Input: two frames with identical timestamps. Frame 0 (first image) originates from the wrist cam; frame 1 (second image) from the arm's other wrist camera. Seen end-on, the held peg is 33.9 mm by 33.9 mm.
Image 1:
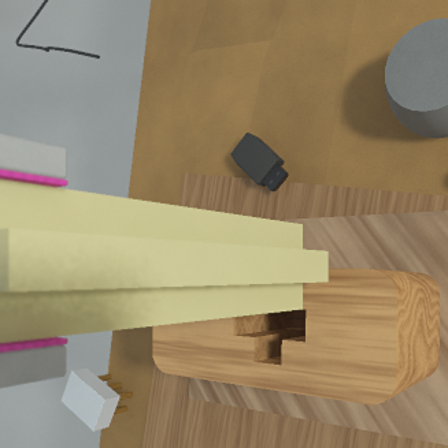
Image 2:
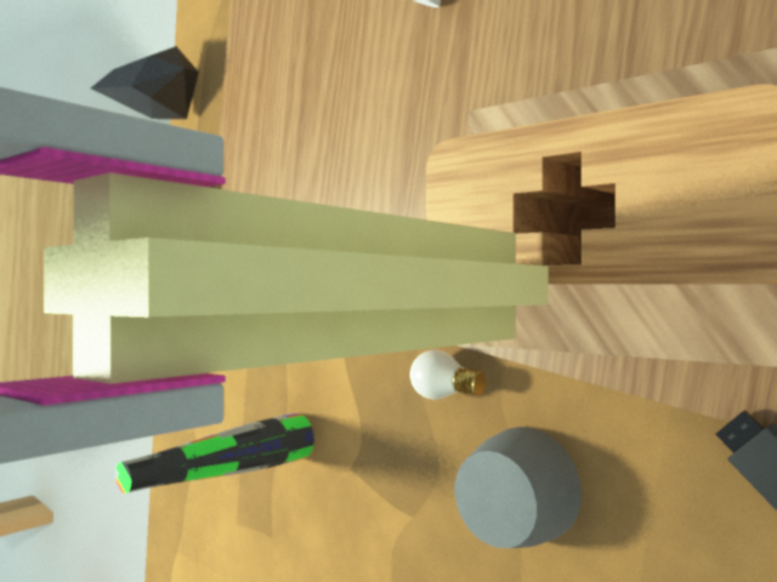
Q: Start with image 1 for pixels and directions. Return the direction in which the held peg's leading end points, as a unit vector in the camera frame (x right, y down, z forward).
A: [0.62, 0.00, 0.78]
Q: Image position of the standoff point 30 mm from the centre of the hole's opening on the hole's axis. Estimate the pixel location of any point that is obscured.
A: (231, 327)
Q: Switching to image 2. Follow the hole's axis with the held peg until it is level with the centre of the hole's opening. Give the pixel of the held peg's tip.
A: (518, 285)
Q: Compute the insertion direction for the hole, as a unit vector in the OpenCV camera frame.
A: [0.66, -0.02, 0.75]
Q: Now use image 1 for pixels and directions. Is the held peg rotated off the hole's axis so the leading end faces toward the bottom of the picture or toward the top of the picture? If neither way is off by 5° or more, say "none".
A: none
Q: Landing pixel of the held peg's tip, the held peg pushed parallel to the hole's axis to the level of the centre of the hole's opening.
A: (302, 267)
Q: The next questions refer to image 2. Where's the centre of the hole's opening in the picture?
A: (561, 209)
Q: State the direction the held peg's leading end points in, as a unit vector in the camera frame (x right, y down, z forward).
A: [0.62, 0.00, 0.78]
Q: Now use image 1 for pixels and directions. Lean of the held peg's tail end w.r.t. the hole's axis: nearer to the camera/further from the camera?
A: Further
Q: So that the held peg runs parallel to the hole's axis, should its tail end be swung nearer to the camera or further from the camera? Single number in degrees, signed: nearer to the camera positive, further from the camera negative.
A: 3
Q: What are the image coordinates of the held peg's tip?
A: (289, 266)
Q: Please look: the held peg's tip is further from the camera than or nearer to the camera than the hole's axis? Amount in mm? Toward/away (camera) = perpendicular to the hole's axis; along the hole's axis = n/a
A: 17 mm nearer
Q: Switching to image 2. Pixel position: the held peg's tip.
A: (499, 285)
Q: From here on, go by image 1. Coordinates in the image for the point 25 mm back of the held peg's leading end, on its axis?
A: (256, 266)
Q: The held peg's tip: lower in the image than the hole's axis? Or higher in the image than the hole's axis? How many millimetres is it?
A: 23 mm higher
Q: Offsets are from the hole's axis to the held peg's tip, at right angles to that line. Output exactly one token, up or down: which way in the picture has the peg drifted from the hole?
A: up
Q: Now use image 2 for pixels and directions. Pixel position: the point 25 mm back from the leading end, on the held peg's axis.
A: (457, 285)
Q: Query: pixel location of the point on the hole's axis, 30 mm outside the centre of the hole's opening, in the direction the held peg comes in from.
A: (513, 202)
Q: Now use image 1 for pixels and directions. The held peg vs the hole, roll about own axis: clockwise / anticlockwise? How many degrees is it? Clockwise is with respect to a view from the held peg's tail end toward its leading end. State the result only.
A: 0°
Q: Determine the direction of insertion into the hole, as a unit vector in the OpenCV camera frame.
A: [0.59, 0.02, 0.81]
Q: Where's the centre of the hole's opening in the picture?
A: (268, 322)
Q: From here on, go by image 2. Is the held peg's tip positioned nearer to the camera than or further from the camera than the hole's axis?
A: Further
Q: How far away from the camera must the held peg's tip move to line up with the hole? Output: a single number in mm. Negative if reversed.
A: -14
